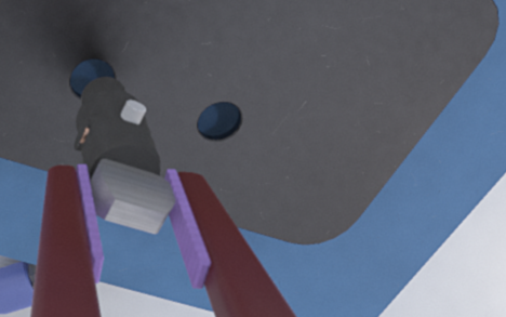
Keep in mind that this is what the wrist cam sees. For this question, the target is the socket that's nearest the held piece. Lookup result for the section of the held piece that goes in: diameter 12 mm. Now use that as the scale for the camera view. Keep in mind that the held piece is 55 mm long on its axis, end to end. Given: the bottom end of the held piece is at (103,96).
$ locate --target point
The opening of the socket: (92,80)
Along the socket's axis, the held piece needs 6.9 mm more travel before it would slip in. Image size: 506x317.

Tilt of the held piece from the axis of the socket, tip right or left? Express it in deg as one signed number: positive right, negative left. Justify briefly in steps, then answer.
Tip at (103,96)
50 mm back along its center line: (131,201)
If it were straight, that would be at (131,201)
The difference has a component of 0.0 px left
At about 4.82 px/mm, that's 0.0 / 4.82 = 0.0 mm
Its back end leans asin(0.0 / 50) = 0° that way
So: 0
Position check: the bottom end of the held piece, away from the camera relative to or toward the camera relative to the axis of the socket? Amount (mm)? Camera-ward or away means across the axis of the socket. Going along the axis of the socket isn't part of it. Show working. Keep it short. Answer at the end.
Tip at (103,96), socket at (92,80)
Gap along the axis ≈ 6.9 mm
Pushed straight in, it lands at (100,85)
Its miss has a component of 6.8 px away from the camera
Scale that way ≈ 3.31 px/mm
Offset = 6.8 / 3.31 = 2.1 mm
So: Away, 2.1 mm
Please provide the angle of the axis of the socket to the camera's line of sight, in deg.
26°
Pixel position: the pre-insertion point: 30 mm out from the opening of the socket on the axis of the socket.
(105,134)
